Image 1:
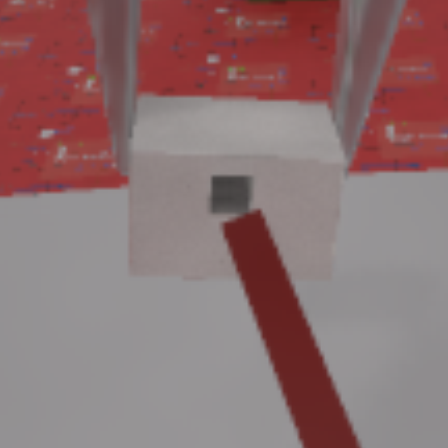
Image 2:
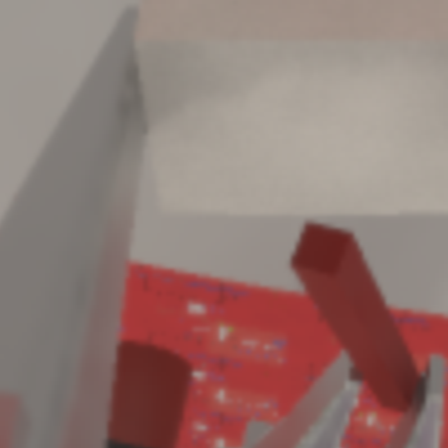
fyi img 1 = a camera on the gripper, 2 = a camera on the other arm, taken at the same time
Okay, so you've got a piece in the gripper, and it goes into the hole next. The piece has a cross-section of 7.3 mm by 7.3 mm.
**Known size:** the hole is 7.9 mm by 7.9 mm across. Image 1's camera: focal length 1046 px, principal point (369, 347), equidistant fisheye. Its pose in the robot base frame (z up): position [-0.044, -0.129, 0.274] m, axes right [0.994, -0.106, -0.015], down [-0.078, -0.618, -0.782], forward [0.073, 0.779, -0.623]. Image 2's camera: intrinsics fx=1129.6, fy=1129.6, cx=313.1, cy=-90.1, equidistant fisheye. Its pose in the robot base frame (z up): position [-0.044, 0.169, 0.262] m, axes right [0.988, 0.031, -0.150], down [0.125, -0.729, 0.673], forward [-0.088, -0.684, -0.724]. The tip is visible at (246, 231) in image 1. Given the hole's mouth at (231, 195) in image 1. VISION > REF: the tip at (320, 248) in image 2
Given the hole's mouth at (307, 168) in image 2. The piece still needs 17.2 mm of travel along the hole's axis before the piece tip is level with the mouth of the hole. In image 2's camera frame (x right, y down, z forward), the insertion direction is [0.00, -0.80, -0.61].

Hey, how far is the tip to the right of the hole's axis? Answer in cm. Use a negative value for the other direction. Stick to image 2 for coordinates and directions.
0.19
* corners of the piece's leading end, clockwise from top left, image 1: (220, 224), (260, 208), (271, 238), (232, 254)
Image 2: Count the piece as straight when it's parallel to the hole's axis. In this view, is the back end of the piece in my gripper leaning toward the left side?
No
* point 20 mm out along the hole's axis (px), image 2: (308, 252)
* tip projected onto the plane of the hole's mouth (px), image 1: (241, 190)
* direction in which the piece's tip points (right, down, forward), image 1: [-0.33, -0.69, 0.64]
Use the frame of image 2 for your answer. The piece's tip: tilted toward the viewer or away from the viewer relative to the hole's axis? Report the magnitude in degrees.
toward, 13°
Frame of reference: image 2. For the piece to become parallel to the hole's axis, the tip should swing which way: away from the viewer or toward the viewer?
away
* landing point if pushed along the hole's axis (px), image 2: (321, 174)
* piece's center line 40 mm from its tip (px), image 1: (313, 402)
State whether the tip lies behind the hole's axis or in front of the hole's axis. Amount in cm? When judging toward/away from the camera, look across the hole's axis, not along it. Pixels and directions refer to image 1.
in front, 0.08 cm
